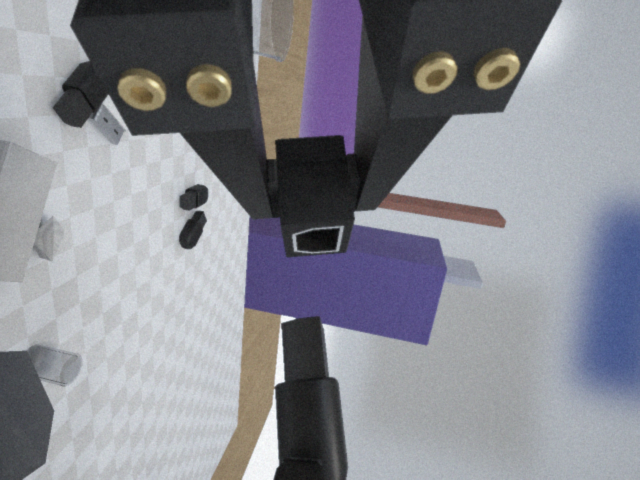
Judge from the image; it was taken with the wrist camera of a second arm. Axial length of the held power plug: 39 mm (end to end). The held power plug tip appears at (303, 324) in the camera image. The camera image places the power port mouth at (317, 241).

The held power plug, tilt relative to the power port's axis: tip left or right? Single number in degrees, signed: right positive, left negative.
-0.3
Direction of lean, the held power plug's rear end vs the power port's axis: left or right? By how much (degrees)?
right, 0.3 deg
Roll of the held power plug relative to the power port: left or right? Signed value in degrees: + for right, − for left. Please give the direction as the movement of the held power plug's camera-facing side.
-5.7
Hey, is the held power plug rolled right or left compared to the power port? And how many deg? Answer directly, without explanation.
left, 5.7 deg
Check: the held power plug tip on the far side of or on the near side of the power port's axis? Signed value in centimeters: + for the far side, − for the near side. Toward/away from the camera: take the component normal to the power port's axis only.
1.00
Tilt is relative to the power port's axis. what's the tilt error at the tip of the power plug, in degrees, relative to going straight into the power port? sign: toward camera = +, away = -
-3.7°
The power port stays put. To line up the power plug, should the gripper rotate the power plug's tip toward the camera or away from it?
Rotate the tip 3.7° toward the camera.
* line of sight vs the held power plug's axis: 77.3 deg
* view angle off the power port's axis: 69.4 deg
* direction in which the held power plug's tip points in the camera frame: [-0.10, -0.91, 0.41]
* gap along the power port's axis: 1.87 cm
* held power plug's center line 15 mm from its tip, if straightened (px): (308, 386)
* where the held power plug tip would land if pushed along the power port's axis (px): (297, 256)
